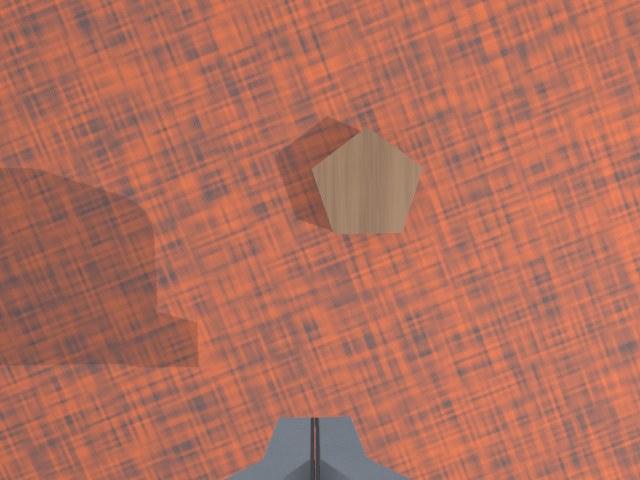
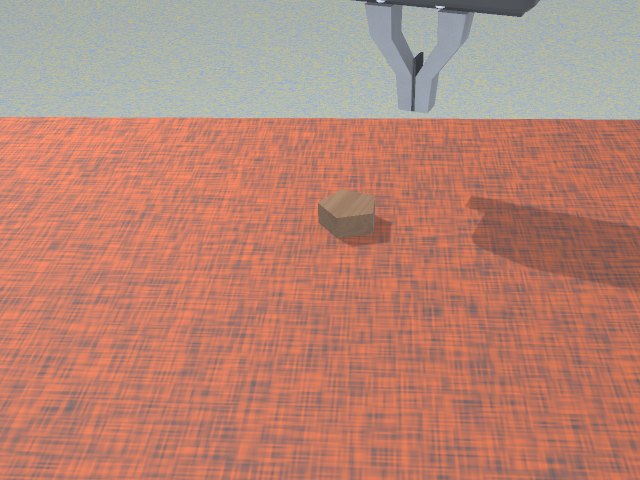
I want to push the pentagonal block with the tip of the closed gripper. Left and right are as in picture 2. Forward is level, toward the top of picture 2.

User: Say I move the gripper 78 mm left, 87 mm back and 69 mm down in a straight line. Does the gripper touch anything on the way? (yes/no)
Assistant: yes
